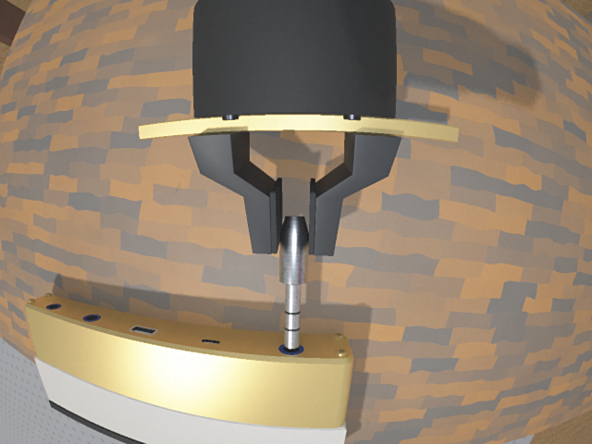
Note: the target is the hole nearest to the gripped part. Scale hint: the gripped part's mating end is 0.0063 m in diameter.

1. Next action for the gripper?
It's lined up and straight, so slide it straight in.
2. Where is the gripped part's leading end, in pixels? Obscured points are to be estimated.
(291, 347)
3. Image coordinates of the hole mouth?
(291, 348)
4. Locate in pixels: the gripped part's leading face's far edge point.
(291, 344)
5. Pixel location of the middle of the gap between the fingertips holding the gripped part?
(294, 241)
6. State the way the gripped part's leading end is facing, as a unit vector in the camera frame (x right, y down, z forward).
[-0.02, 1.00, 0.06]
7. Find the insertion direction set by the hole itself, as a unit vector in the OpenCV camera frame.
[-0.02, 1.00, 0.07]
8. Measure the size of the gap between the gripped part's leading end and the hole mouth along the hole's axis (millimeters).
1.0 mm
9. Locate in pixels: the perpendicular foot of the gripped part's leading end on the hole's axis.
(291, 346)
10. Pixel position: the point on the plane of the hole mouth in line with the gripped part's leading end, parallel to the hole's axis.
(291, 349)
